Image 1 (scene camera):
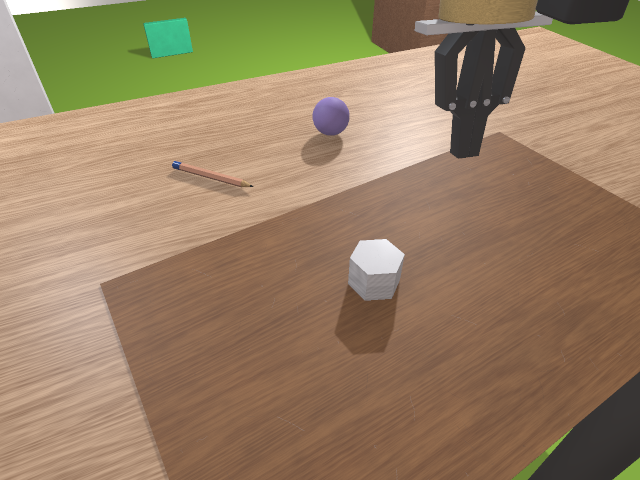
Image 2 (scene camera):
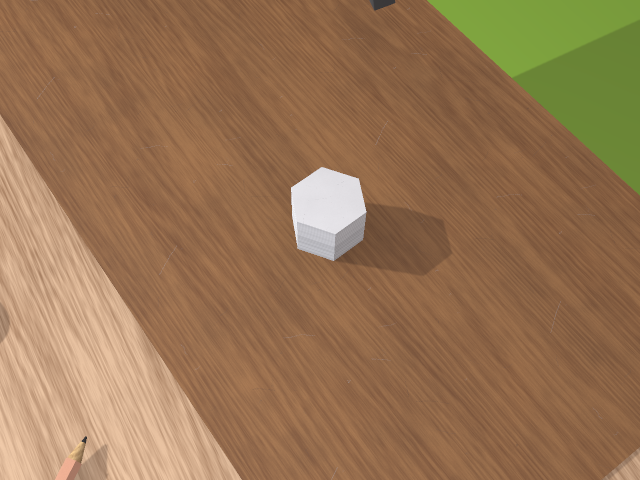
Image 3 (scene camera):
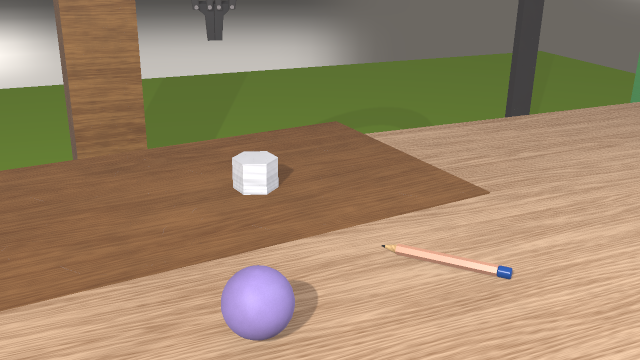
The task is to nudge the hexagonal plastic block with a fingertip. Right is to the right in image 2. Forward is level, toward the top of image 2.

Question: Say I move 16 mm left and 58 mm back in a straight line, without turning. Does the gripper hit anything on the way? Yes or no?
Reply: No
